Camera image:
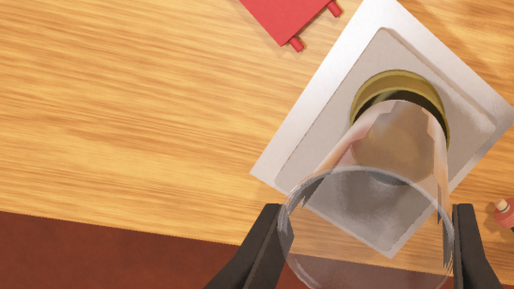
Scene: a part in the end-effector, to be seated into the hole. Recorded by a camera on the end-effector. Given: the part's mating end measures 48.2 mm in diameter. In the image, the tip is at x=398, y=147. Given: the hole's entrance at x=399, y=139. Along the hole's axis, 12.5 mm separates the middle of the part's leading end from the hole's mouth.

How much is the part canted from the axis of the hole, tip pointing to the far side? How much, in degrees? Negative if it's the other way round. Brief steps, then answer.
Tip at x=398, y=147
50 mm back along its center line: x=383, y=196
If it were straight, that would be at x=401, y=188
The difference has a component of 7.7 px to the far side
At about 2.26 px/mm, that's 7.7 / 2.26 = 3.4 mm
Its back end leans asin(3.4 / 50) = 4° that way, so its tip points to the near side
Answer: -4
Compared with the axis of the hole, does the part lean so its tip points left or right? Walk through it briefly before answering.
Tip at x=398, y=147
50 mm back along its center line: x=383, y=196
If it were straight, that would be at x=401, y=188
The difference has a component of 19.4 px left
At about 2.49 px/mm, that's 19.4 / 2.49 = 7.8 mm
Its back end leans asin(7.8 / 50) = 9° that way, so its tip points right
Answer: Right
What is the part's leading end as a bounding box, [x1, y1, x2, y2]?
[351, 99, 446, 188]
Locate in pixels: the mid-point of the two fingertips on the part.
x=370, y=220
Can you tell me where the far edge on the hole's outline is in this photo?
x=403, y=183
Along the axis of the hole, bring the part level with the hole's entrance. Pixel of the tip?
x=398, y=139
